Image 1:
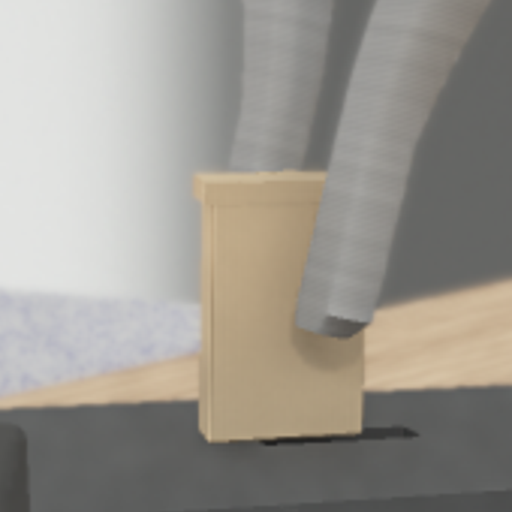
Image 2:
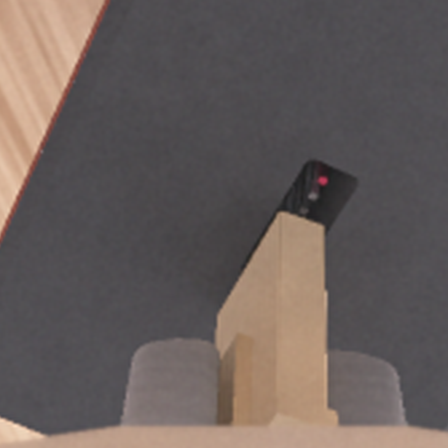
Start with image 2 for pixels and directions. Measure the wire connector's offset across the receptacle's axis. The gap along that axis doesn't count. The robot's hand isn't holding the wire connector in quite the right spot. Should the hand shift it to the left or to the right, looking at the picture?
It should shift it to the right.
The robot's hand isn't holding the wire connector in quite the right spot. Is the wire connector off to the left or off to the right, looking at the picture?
It's off to the left.
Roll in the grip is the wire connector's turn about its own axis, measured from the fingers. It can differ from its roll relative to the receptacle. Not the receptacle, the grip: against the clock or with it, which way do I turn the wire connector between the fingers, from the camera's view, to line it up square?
against
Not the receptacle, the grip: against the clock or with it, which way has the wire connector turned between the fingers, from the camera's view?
with
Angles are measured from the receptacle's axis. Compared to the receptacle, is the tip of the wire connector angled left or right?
Left.
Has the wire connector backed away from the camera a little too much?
Yes
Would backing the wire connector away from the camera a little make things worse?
Yes
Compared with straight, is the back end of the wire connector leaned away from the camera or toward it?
Away from the camera
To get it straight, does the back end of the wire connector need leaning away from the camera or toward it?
Toward the camera
